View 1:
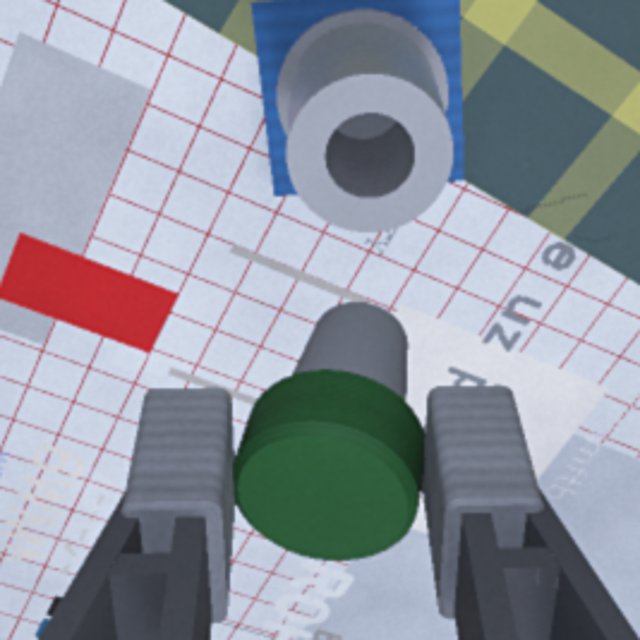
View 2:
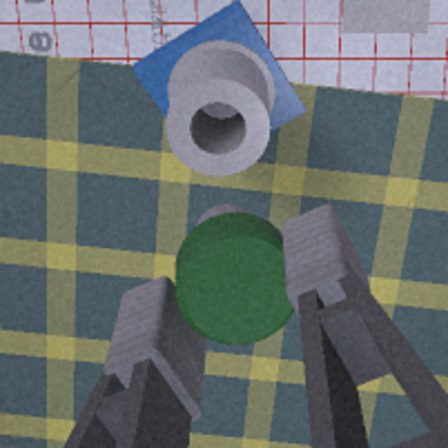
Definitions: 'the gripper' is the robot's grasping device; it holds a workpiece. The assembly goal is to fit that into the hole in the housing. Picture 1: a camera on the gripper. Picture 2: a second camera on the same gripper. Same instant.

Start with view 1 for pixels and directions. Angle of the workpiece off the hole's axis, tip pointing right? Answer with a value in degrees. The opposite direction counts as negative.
11

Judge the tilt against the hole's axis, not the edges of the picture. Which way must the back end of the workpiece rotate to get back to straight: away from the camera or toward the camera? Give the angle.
Toward the camera, 5°

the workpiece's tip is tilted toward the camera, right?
yes
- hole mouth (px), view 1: [370, 156]
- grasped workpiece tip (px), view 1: [360, 341]
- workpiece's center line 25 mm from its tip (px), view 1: [325, 485]
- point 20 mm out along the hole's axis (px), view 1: [376, 208]
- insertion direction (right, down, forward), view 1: [-0.04, -0.56, 0.83]
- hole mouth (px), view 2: [218, 128]
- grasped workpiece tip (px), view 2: [225, 233]
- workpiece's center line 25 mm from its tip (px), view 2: [238, 284]
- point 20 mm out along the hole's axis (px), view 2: [215, 160]
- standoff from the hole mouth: 57.7 mm
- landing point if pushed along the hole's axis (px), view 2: [231, 122]
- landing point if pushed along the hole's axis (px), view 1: [345, 157]
